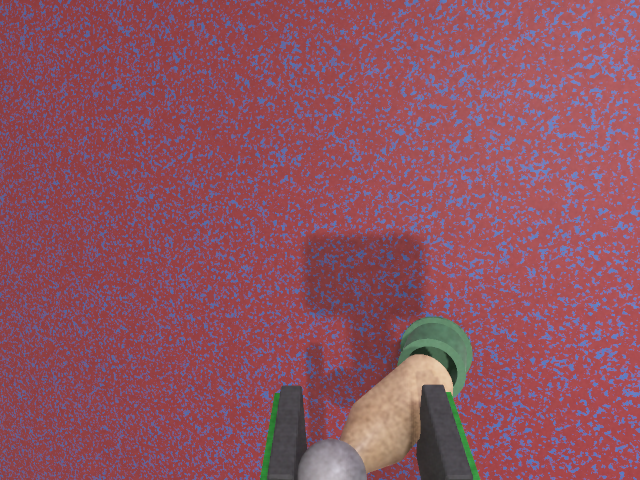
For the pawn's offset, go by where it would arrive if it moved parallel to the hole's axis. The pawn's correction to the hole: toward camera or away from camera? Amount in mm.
Away from camera, 3.0 mm.
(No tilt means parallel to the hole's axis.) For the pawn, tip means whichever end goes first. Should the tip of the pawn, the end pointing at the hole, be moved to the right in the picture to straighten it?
No
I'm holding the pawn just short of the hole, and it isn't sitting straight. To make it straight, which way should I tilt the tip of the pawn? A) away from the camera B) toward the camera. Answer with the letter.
A
